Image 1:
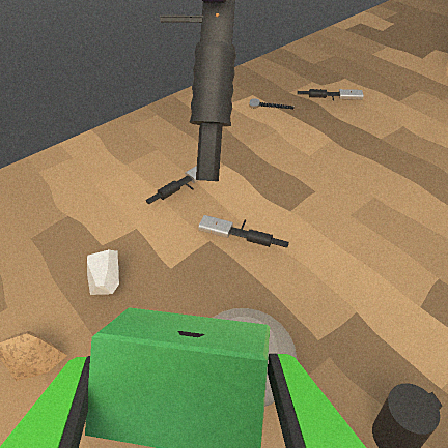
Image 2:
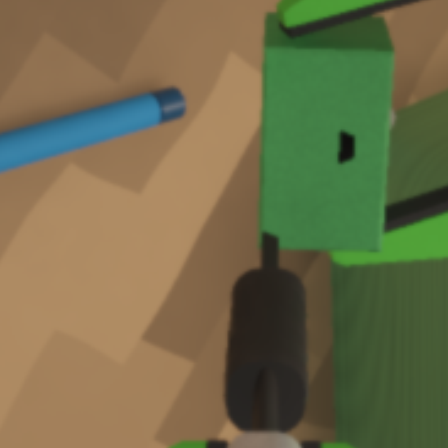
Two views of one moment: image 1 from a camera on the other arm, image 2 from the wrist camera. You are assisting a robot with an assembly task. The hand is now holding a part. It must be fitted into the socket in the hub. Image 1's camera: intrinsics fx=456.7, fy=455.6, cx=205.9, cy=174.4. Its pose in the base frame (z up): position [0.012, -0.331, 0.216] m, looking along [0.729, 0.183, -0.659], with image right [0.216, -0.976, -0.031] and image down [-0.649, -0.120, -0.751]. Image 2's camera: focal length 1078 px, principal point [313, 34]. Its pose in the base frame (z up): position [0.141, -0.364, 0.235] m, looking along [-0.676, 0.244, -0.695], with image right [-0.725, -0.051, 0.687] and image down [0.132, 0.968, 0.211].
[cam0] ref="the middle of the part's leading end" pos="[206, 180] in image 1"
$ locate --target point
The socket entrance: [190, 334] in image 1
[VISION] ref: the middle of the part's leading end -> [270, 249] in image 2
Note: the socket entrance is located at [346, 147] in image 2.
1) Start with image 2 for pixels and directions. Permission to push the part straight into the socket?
No. Move the part 9.2 mm right. Then slide it straight in.
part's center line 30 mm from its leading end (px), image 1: [217, 18]
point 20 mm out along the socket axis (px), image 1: [199, 212]
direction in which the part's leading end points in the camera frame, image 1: [-0.07, 1.00, -0.01]
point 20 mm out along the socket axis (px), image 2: [356, 221]
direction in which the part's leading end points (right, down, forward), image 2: [-0.02, -0.30, 0.95]
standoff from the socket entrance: 25.2 mm
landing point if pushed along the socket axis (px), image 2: [273, 150]
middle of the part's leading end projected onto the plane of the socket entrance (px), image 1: [196, 317]
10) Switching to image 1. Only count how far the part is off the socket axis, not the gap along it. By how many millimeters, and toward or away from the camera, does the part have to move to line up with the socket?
9.1 mm toward the camera.
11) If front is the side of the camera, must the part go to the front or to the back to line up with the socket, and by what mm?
To the front, 9.1 mm.
